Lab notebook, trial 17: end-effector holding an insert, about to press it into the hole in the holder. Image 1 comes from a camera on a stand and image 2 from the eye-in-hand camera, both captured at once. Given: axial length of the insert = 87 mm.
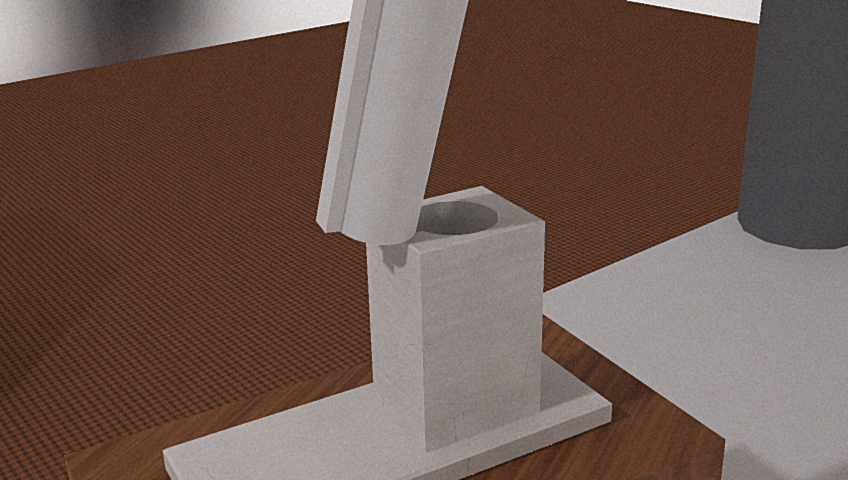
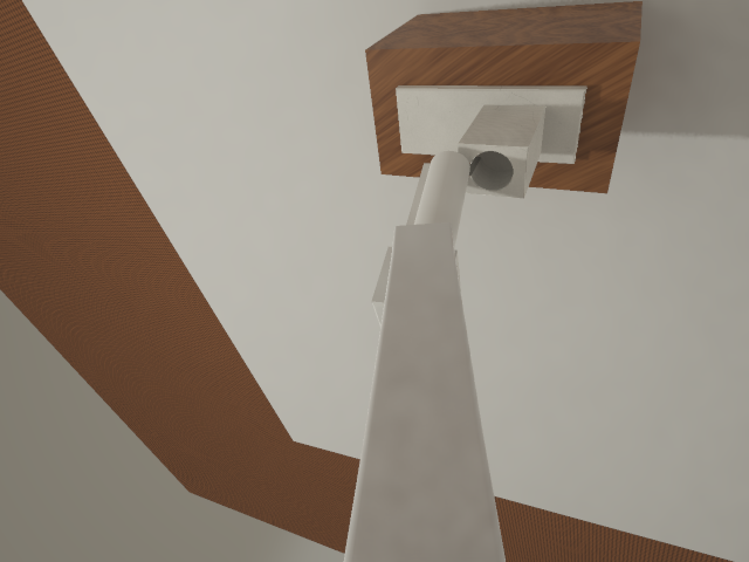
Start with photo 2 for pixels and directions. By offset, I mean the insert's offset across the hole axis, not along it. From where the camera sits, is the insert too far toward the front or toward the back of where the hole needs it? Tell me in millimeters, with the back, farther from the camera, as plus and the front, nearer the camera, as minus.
+6.6 mm
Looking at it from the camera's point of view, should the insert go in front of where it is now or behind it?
front
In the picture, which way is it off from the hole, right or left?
left
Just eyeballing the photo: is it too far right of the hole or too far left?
It's too far left.
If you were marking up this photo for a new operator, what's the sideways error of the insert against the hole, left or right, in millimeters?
Left, 17.0 mm
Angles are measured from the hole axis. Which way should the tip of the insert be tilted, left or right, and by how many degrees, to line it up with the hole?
Right, 12 degrees
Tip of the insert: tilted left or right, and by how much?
Left by 12°
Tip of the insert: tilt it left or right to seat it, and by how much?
Right by 12°
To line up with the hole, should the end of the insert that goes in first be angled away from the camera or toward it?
away
